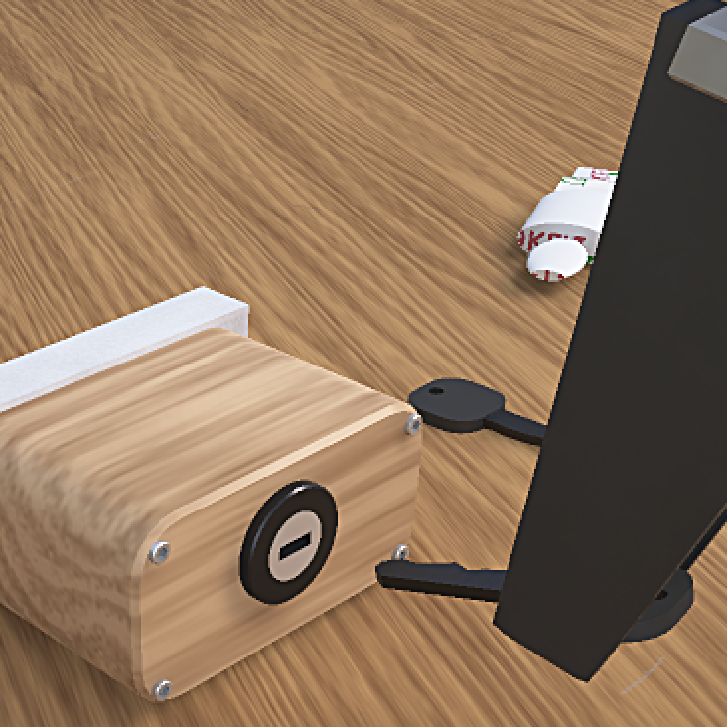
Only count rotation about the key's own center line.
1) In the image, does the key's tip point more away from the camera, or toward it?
Away
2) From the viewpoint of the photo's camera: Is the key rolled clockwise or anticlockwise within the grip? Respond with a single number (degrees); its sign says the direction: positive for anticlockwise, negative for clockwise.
0
